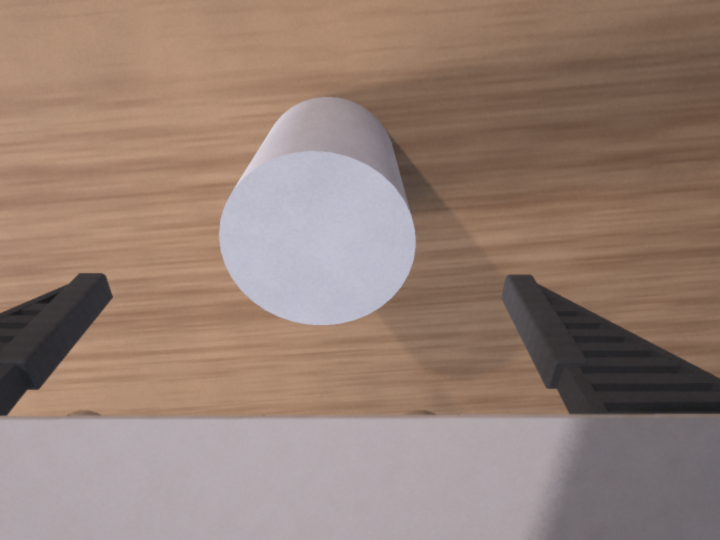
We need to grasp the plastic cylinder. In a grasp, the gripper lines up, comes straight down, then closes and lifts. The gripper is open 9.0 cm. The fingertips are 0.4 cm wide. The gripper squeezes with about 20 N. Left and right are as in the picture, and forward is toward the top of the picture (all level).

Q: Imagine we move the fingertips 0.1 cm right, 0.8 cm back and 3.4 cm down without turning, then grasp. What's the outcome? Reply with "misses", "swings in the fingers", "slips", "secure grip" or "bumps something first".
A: misses

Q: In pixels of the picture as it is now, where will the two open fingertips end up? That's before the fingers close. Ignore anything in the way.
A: (173, 245) and (470, 247)

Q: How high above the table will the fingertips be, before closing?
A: 8.3 cm
